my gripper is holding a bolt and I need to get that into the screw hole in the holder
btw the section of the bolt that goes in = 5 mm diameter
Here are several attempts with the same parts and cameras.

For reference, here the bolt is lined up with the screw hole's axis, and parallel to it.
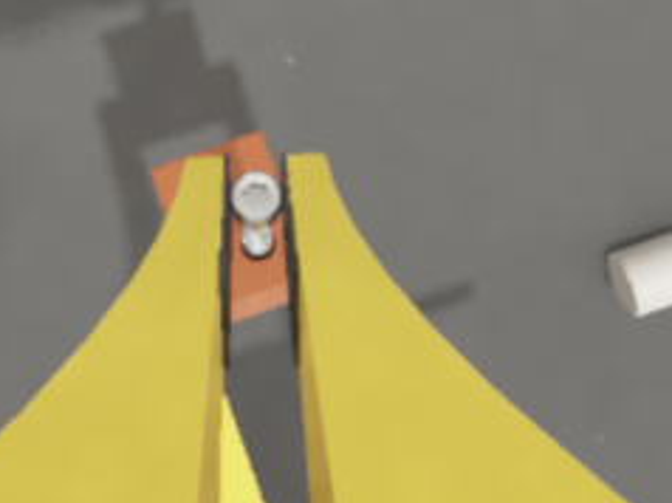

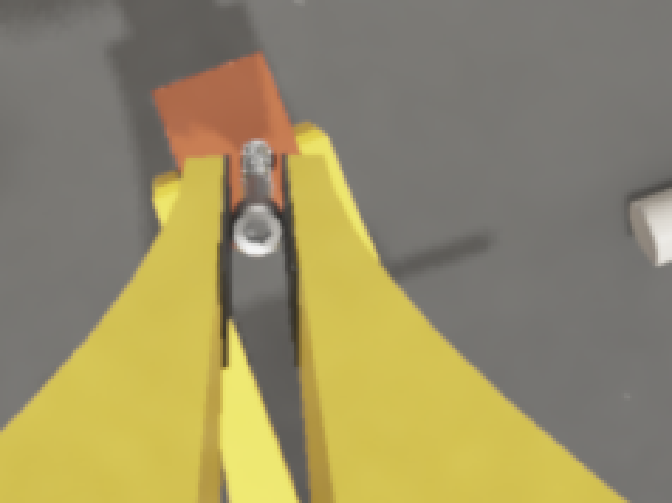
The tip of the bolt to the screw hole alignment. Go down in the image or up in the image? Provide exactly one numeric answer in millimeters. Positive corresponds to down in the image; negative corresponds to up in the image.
0.5
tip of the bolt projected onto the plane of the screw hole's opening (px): (256, 157)

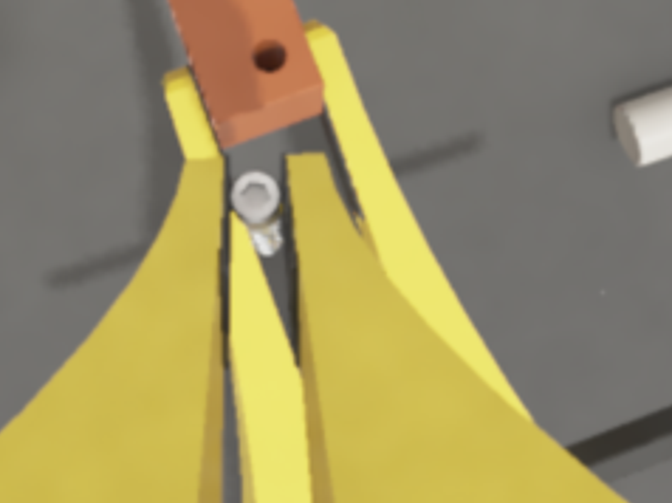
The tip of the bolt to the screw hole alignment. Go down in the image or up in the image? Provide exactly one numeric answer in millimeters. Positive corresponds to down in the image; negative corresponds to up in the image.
-33.2
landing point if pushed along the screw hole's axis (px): (266, 242)

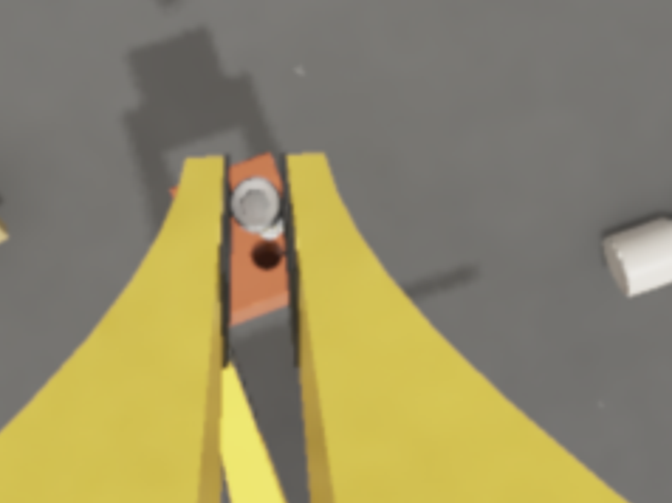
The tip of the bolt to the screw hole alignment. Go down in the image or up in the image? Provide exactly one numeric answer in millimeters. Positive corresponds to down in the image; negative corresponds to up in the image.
1.3
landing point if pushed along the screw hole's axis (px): (272, 247)

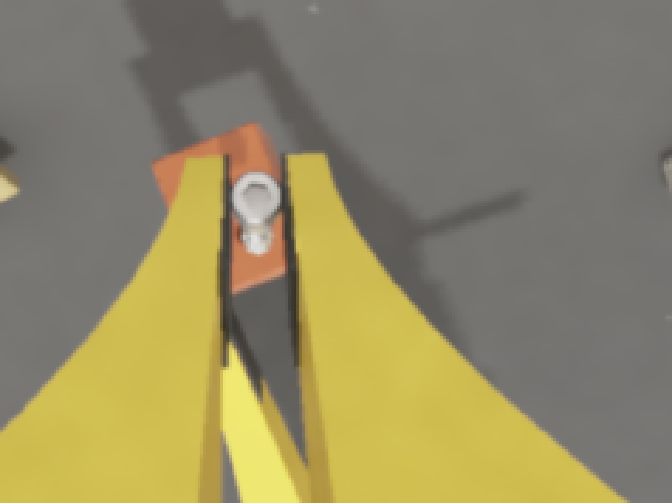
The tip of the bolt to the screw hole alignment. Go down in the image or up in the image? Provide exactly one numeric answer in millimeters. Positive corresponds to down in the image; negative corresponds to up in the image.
-1.9
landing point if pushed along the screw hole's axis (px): (269, 241)
